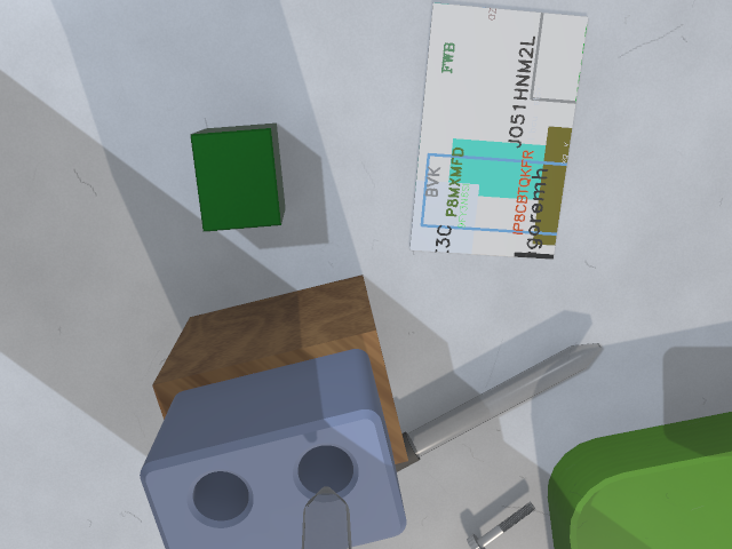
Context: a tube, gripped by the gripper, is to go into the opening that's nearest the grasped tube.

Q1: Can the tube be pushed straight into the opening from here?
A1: Yes. It's lined up and straight, so slide it straight in.
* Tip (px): (326, 491)
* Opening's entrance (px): (325, 473)
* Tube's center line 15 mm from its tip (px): (326, 530)
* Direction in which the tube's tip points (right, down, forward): [-0.06, -0.25, 0.97]
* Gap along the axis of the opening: 6.2 mm
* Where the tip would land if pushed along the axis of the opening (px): (326, 477)
